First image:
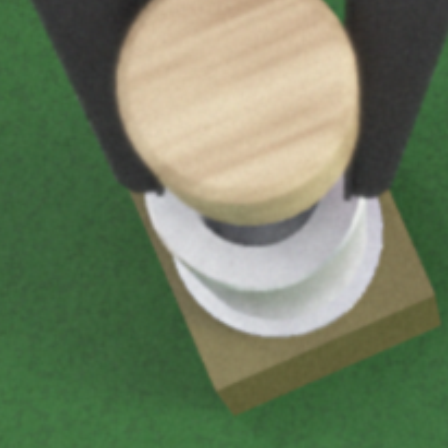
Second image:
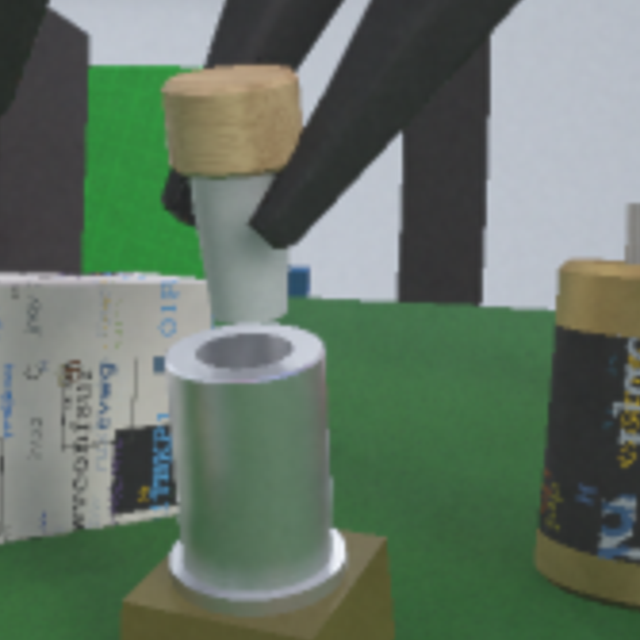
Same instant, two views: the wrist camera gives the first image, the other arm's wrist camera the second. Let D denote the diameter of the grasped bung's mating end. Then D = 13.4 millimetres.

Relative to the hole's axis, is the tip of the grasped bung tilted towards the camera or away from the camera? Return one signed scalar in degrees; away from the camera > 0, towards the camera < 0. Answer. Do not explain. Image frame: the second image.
0
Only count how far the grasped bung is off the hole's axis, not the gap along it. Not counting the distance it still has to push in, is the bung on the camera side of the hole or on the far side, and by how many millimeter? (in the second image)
On the camera side, 2 mm.
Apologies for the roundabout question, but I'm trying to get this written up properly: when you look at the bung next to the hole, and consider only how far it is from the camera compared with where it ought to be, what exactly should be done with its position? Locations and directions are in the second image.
Move it farther from the camera
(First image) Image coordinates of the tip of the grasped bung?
(268, 168)
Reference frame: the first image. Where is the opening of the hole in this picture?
(254, 179)
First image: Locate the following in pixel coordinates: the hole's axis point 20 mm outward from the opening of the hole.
(236, 138)
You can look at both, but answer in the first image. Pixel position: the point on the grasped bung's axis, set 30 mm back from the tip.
(240, 93)
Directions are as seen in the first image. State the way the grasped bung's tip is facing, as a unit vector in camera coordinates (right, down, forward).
[-0.02, 0.04, 1.00]
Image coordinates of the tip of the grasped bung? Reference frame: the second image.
(249, 311)
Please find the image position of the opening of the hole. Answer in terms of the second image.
(244, 350)
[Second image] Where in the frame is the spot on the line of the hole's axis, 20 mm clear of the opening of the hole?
(233, 217)
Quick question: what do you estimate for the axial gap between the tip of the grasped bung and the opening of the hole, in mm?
6 mm
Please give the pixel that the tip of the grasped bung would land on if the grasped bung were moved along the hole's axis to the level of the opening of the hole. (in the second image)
(252, 353)
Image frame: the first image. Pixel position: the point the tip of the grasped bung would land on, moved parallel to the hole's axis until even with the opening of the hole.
(273, 180)
